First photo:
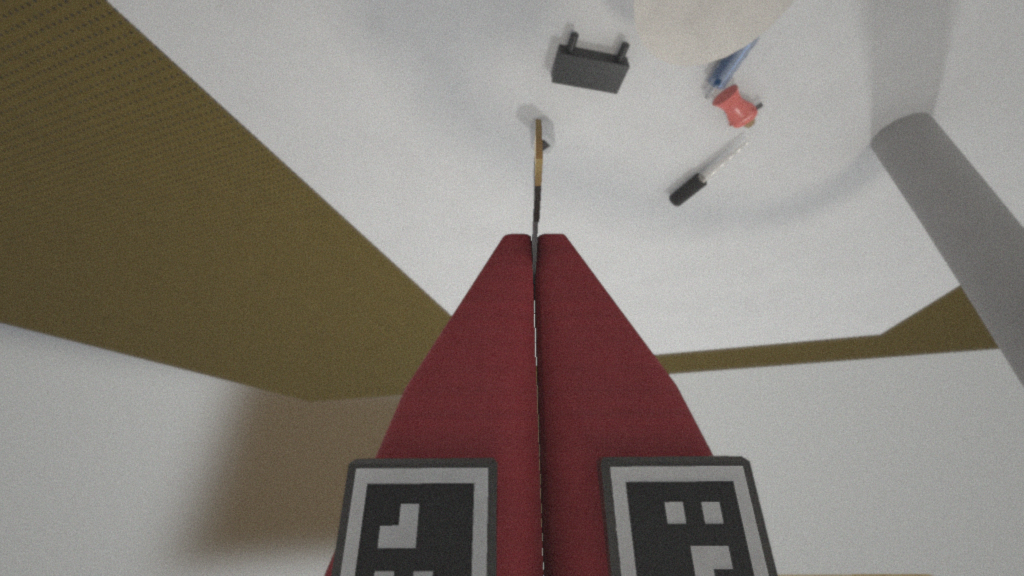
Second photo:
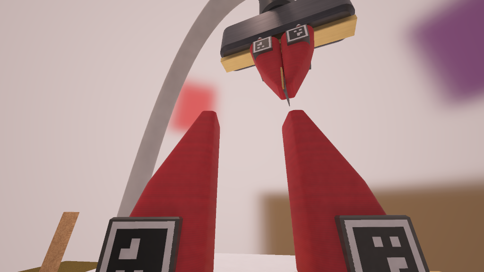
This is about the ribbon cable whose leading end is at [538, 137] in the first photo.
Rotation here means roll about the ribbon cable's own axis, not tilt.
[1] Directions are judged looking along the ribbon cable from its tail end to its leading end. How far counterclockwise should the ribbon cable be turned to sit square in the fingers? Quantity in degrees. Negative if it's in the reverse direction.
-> -3
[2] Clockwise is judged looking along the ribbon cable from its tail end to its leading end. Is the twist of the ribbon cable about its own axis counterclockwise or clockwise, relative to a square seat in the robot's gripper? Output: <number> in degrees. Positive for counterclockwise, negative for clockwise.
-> 3
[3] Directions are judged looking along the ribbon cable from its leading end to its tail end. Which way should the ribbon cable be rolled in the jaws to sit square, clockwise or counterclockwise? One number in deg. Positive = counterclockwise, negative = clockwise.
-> 3
